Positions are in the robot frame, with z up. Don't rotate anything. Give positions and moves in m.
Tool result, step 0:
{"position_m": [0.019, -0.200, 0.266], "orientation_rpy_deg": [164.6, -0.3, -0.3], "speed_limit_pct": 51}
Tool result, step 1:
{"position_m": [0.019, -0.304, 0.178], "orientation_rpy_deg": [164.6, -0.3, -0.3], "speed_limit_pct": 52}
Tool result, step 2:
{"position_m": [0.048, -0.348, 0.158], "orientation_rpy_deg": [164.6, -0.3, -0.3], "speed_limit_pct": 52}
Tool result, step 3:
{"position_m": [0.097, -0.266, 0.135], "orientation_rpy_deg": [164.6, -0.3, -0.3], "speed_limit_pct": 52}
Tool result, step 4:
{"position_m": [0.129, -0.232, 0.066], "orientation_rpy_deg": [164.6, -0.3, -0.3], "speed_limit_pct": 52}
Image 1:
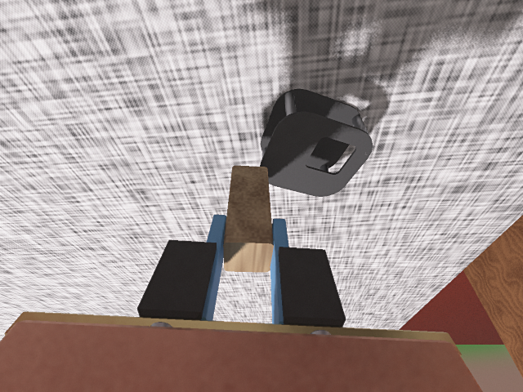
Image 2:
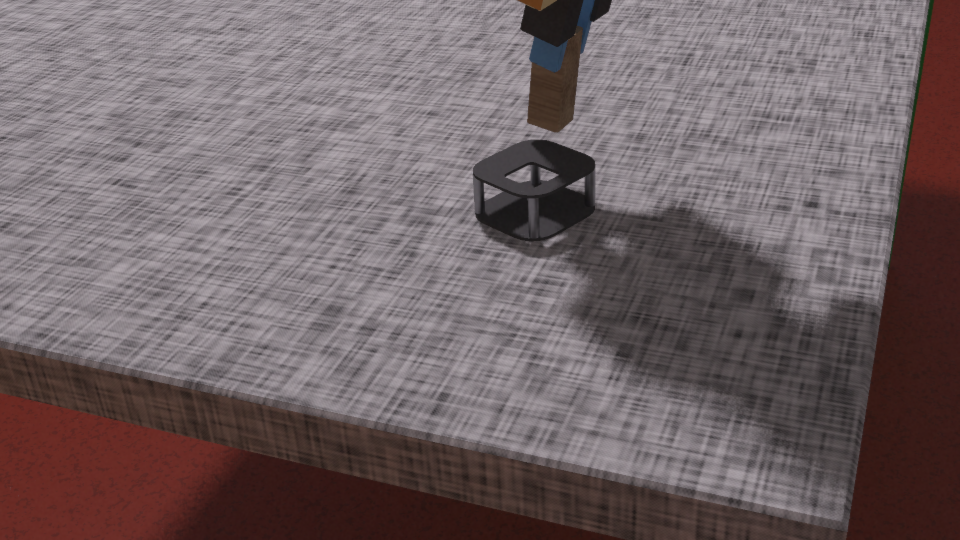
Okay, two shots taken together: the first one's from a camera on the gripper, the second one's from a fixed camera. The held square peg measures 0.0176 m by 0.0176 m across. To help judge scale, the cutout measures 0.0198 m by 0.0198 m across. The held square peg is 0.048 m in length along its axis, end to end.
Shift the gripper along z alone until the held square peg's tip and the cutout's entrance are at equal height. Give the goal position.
[0.129, -0.232, 0.058]
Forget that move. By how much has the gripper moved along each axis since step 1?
[0.110, 0.072, -0.112]
